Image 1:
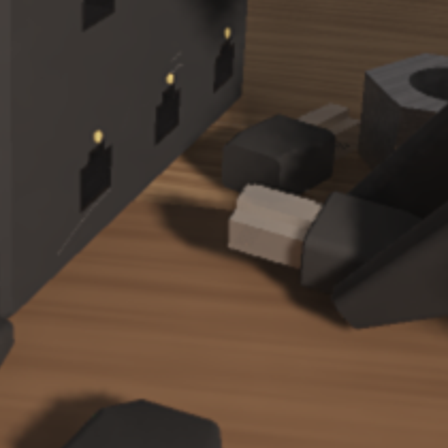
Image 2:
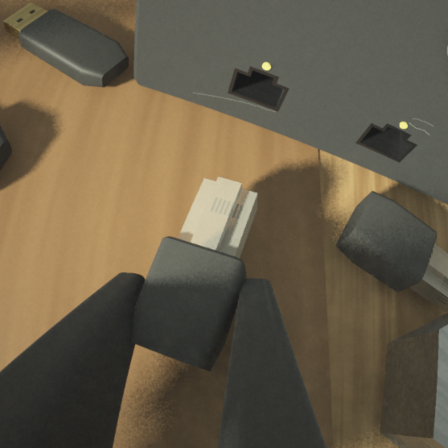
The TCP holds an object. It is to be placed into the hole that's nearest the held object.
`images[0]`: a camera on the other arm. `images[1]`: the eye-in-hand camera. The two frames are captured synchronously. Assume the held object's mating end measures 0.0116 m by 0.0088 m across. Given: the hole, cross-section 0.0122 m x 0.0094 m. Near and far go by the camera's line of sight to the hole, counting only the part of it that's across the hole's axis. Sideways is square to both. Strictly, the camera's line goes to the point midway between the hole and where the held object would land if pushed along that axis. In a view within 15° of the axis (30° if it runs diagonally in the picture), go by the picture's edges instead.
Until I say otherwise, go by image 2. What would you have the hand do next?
Tilt the object's tail end 3 degrees right and 4 degrees to the near side, pivoting on its tip. Twist it 13 degrees clockwise, as seen from its tail end. Shift the object 3 mm left and 3 mm to the near side. Then push it straight in.
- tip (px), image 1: (240, 215)
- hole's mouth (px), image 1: (95, 178)
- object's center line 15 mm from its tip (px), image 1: (315, 237)
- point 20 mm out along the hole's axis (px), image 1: (194, 198)
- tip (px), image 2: (231, 192)
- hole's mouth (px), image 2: (257, 90)
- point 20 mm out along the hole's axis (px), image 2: (232, 150)
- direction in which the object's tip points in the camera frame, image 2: [0.25, -0.87, 0.42]
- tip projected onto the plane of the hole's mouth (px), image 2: (264, 102)
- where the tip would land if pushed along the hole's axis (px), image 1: (101, 186)

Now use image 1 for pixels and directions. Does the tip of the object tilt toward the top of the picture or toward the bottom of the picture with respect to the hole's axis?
up

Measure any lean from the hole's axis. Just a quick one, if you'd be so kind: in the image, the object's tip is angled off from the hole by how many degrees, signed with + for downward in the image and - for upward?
-5°

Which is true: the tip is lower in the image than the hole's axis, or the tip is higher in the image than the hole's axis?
lower

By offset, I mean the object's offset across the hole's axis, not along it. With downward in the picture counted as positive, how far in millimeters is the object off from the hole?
+1 mm
